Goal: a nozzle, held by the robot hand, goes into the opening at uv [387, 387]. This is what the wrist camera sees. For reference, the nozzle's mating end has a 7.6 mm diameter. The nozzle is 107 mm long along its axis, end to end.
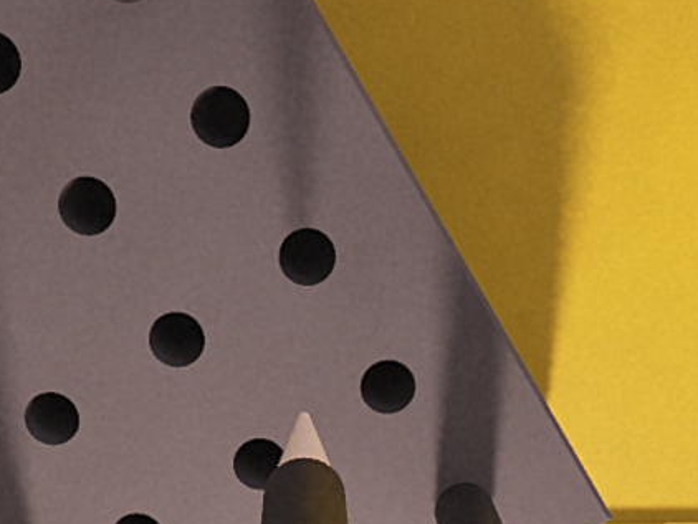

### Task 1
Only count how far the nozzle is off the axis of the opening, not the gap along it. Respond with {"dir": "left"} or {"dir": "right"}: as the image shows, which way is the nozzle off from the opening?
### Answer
{"dir": "left"}
